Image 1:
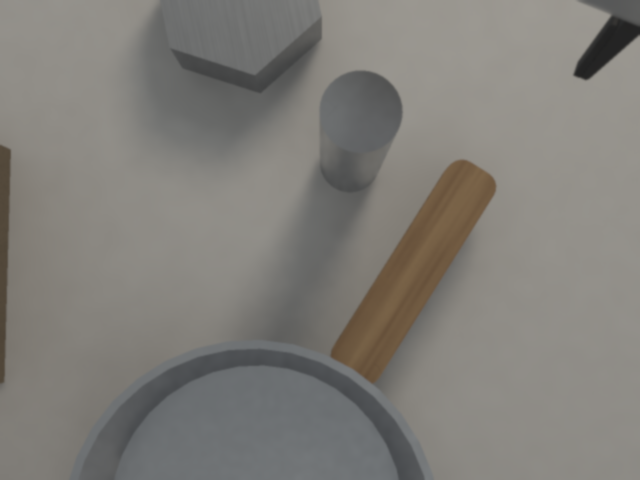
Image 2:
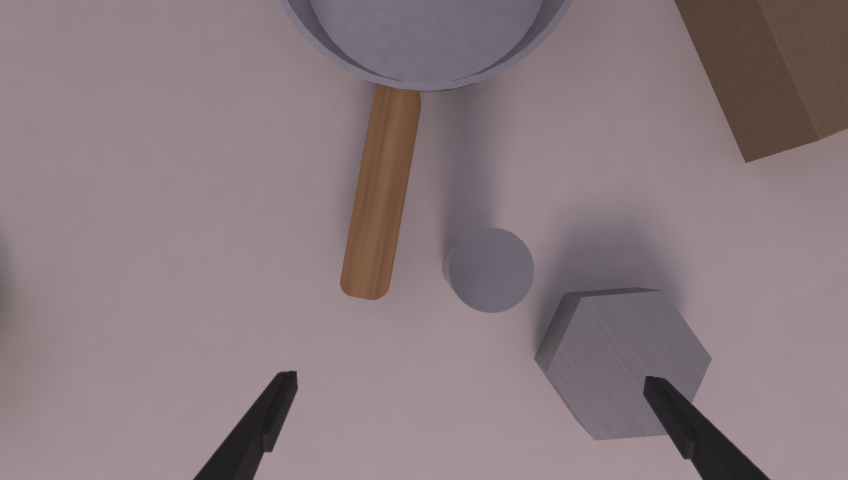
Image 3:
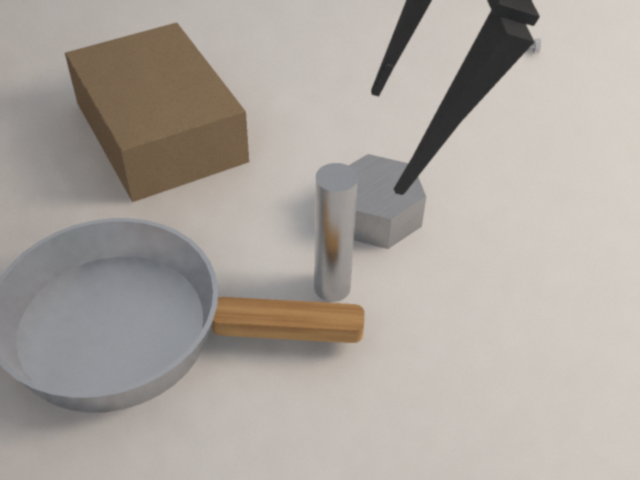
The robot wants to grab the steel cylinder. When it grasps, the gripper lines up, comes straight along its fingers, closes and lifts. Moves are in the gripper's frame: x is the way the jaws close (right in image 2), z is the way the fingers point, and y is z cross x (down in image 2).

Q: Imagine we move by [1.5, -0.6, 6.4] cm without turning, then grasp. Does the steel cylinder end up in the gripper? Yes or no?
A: Yes

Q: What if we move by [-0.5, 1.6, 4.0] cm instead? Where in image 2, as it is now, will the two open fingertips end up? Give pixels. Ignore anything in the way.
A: [313, 355] and [576, 359]

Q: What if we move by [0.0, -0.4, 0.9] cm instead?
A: [305, 348] and [632, 352]
